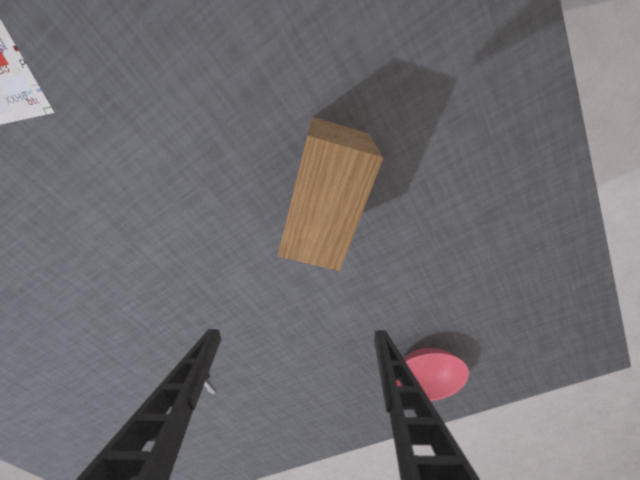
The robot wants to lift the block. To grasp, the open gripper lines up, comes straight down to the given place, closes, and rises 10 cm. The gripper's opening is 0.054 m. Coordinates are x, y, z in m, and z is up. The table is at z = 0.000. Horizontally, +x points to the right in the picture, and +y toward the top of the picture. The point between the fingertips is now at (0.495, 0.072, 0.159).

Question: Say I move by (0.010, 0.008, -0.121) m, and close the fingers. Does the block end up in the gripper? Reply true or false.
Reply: true

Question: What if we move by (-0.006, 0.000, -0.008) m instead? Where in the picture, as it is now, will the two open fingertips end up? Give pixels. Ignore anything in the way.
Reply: (209, 318) and (354, 319)
